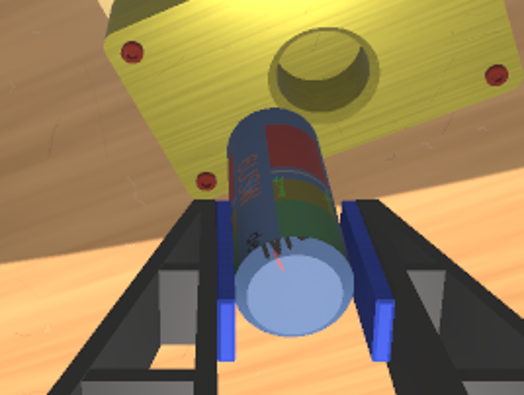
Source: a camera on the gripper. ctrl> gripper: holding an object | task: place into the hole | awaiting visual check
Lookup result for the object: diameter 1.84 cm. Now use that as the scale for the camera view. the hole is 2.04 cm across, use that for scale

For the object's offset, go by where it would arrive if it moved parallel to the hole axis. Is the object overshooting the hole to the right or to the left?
left
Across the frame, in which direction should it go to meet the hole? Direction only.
right
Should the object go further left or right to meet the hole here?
right
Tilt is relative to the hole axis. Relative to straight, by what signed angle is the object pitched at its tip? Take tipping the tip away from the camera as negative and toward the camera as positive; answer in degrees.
-9°
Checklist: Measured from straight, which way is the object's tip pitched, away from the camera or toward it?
The tip is pitched 9° away from the camera.
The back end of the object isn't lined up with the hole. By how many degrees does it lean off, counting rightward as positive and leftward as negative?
+2°
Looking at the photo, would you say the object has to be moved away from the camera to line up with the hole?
No
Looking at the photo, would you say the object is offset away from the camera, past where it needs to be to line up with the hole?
Yes
